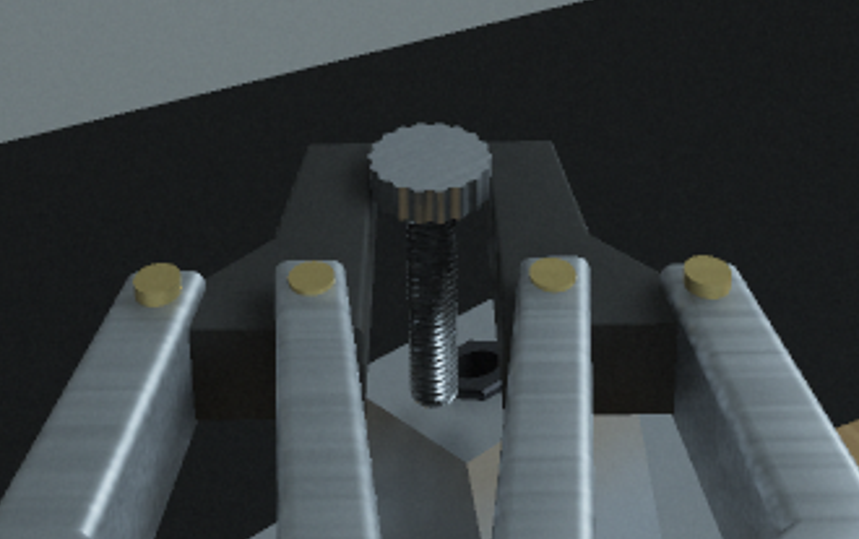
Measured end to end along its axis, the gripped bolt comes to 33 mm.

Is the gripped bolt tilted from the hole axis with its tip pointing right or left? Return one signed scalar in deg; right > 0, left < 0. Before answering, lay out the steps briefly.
Tip at [433, 391]
30 mm back along its center line: [430, 176]
If it were straight, that would be at [389, 154]
The difference has a component of 36.2 px right
At about 8.36 px/mm, that's 36.2 / 8.36 = 4.3 mm
Its tail end leans asin(4.3 / 30) = 8° that way, so its tip points left
Answer: -8

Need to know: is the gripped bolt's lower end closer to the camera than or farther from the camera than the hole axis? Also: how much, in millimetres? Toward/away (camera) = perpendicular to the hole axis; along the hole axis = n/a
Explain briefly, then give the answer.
Tip at [433, 391], hole at [475, 364]
Gap along the axis ≈ 1.8 mm
Pushed straight in, it lands at [436, 405]
Its miss has a component of 32.0 px closer to the camera
Scale that way ≈ 4.18 px/mm
Offset = 32.0 / 4.18 = 7.7 mm
Answer: 7.7 mm closer

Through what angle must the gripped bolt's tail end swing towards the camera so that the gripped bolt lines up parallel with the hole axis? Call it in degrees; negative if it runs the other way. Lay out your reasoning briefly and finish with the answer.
If it were straight, the gripped bolt would be seen about 62° from end-on
It's seen about 48° from end-on
Its tail end leans 62 - 48 = 14° closer to the camera, so its tip points farther from the camera
Answer: -14
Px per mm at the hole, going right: 7.7
